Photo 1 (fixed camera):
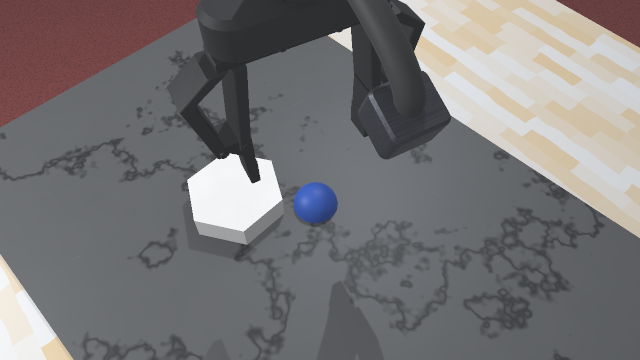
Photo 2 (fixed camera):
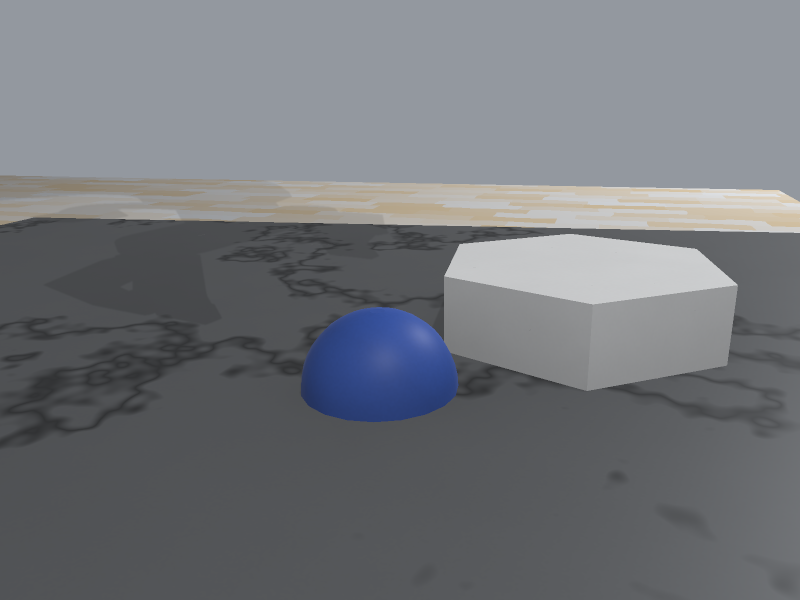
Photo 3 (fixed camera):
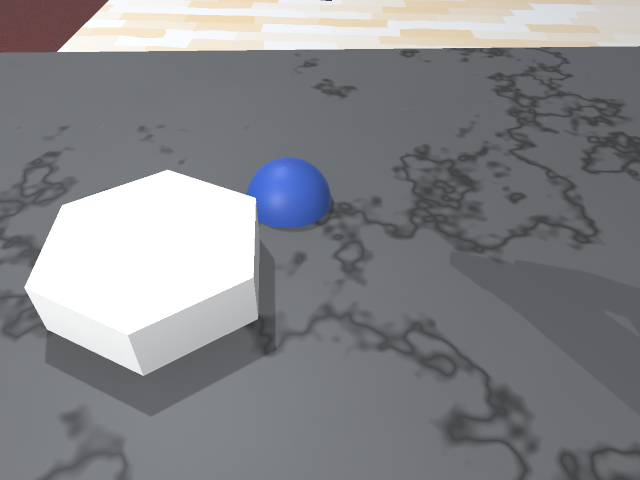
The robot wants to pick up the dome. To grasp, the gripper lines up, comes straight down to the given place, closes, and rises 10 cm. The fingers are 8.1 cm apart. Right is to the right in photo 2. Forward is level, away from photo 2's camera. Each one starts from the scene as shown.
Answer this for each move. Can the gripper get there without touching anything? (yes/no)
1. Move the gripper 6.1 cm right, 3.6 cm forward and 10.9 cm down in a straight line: no
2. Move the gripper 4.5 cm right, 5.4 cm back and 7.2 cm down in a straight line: yes
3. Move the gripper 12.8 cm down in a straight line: no
